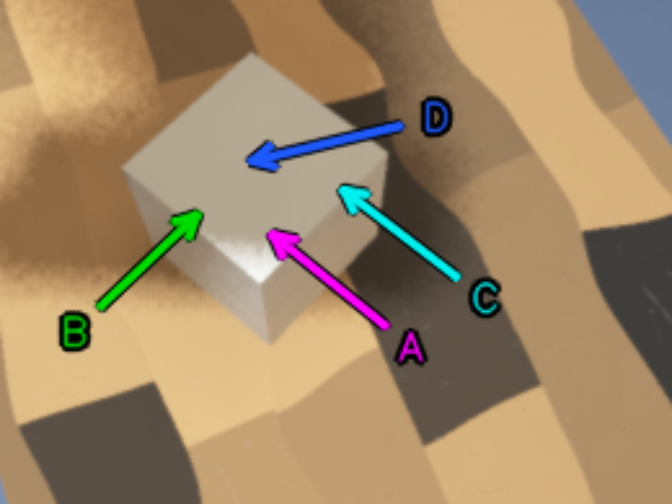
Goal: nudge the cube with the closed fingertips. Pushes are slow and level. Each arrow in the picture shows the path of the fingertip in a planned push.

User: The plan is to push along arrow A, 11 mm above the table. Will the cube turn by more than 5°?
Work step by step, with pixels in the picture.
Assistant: The push goes from [385, 325] to [273, 234].
In the picture, it goes mostly left.
The center of mass is at [261, 204]. Projected to the push's height, it's at [264, 227].
The push's line passes through the center of mass.
Pushing left, through the center of mass, slides it with almost no turn.
Answer: No.
